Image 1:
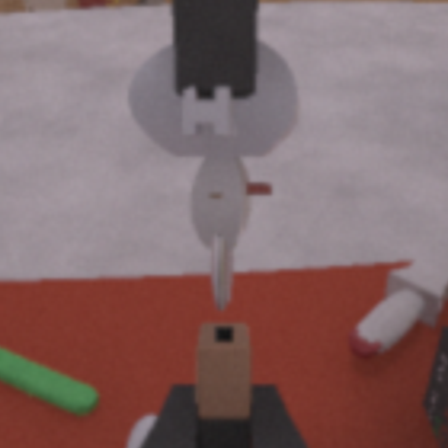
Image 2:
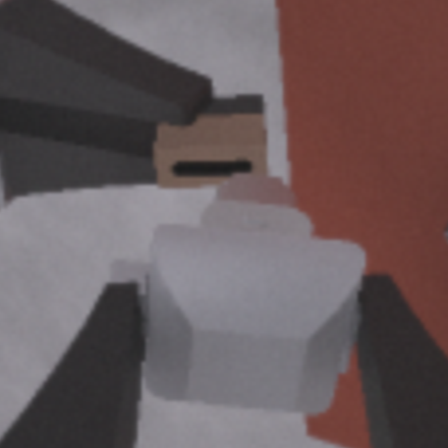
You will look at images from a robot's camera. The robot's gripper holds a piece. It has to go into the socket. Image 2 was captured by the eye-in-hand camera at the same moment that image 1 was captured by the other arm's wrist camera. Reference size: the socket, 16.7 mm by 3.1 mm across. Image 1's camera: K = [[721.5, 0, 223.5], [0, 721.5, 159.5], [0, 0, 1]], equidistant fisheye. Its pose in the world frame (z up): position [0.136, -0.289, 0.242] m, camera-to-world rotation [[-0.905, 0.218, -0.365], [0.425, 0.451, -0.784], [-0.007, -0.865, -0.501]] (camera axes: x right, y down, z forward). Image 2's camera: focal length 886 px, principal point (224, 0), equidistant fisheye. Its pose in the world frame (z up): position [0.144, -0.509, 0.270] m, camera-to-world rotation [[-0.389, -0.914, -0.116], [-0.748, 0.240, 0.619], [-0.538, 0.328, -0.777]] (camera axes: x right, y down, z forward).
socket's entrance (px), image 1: (223, 333)
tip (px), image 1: (223, 304)
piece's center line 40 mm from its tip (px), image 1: (222, 117)
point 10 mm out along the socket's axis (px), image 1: (223, 285)
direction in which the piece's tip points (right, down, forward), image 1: [0.00, 1.00, 0.02]
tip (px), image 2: (257, 178)
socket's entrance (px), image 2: (212, 168)
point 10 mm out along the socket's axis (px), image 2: (211, 195)
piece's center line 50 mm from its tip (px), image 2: (246, 349)
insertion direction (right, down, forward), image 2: [0.00, -0.37, 0.93]
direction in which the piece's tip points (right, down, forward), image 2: [0.07, -0.37, 0.92]
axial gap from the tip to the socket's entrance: 4.5 mm
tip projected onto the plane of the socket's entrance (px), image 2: (256, 166)
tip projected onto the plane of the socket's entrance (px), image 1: (223, 325)
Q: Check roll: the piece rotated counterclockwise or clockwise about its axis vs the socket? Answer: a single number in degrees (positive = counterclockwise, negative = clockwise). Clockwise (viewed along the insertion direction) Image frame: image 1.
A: -7.3
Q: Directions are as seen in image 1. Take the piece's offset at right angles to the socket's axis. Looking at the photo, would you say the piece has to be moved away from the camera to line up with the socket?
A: No
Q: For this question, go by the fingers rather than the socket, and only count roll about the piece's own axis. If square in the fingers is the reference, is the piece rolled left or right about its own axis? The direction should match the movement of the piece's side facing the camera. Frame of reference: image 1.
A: left
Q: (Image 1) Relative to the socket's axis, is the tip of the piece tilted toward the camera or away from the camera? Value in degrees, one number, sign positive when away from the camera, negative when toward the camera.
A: 3.6
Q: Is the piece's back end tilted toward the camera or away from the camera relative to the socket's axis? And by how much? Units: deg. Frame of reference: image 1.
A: toward, 3.6°
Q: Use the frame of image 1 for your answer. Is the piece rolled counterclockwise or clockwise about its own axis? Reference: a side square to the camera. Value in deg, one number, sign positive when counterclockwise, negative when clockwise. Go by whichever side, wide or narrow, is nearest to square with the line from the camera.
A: -7.4
